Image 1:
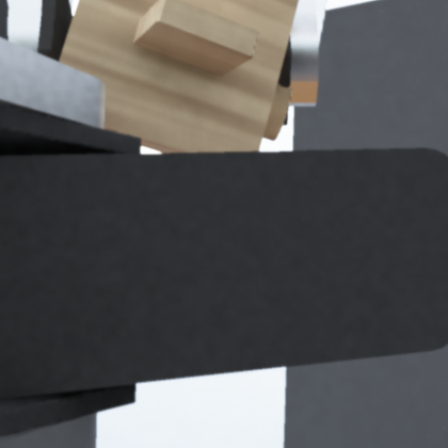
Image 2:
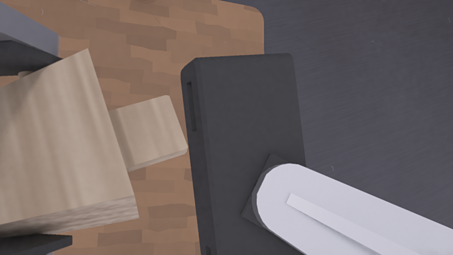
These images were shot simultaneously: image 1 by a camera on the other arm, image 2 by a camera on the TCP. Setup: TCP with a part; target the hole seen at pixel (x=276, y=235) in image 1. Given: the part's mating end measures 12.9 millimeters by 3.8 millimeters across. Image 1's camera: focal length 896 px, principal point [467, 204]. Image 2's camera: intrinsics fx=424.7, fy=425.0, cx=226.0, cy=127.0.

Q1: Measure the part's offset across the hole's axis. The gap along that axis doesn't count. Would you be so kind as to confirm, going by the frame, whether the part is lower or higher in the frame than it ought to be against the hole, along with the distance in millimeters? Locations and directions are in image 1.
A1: Higher, 26.6 mm
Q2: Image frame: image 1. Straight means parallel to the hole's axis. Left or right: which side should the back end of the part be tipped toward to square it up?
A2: Right
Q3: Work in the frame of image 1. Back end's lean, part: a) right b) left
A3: b
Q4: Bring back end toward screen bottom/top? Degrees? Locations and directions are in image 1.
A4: Toward screen top, 5°
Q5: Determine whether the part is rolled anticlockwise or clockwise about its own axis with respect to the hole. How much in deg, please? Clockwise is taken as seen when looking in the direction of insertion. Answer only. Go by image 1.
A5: 18 degrees anticlockwise
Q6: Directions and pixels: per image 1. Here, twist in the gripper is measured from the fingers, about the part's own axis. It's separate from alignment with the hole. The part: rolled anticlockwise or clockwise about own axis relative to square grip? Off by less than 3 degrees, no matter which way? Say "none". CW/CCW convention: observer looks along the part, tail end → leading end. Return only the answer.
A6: Anticlockwise
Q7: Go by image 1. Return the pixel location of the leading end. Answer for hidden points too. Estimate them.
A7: [210, 26]
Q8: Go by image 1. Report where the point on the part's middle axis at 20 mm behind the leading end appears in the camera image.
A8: [170, 57]
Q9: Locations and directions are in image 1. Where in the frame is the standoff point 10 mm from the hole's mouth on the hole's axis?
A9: [262, 231]
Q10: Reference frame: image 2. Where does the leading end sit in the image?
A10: [177, 123]
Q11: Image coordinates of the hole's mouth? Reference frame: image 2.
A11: [191, 106]
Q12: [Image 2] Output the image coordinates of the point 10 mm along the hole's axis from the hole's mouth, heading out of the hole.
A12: [156, 109]
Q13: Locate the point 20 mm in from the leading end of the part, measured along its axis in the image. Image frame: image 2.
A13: [84, 151]
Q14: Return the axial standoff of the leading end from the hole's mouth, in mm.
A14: 10.9
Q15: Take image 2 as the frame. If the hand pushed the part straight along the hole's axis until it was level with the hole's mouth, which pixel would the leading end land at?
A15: [225, 118]
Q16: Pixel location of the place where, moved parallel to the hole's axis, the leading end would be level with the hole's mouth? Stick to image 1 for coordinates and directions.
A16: [220, 11]
